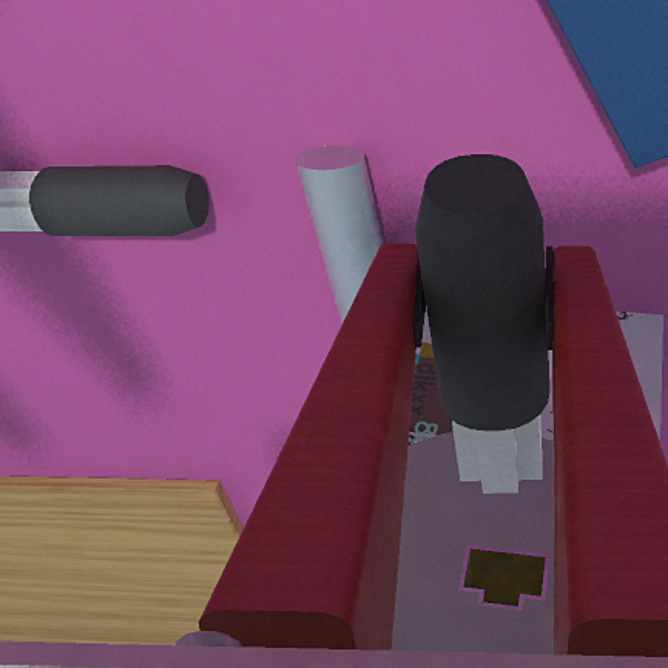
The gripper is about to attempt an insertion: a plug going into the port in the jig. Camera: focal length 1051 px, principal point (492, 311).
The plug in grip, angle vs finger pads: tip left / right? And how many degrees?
4° right

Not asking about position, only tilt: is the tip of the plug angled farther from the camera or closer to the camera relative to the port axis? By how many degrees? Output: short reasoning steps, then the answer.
Tip at (501, 463)
30 mm back along its center line: (487, 312)
If it were straight, that would be at (502, 311)
The difference has a component of 0.7 px closer to the camera
At about 5.5 px/mm, that's 0.7 / 5.5 = 0.1 mm
Its back end leans asin(0.1 / 30) = 0° that way
=> 0°

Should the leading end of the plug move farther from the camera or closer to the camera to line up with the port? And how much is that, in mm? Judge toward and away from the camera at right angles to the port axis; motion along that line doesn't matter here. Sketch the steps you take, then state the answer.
Tip at (501, 463), port at (505, 572)
Gap along the axis ≈ 23.2 mm
Pushed straight in, it lands at (501, 555)
Its miss has a component of 17.1 px farther from the camera
Scale that way ≈ 5.44 px/mm
Offset = 17.1 / 5.44 = 3.1 mm
=> 3.1 mm closer

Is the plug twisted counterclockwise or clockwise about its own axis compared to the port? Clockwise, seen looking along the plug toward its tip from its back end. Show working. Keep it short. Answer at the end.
Across its tip, its midline runs from (461, 463) to (542, 462)
Matched to the port, that would run from (462, 460) to (541, 465)
So it's rolled about 6° counterclockwise
=> counterclockwise

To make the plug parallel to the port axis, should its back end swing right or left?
right

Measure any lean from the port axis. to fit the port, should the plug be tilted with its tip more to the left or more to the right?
left

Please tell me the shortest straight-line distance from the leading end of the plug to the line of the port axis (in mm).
3.2
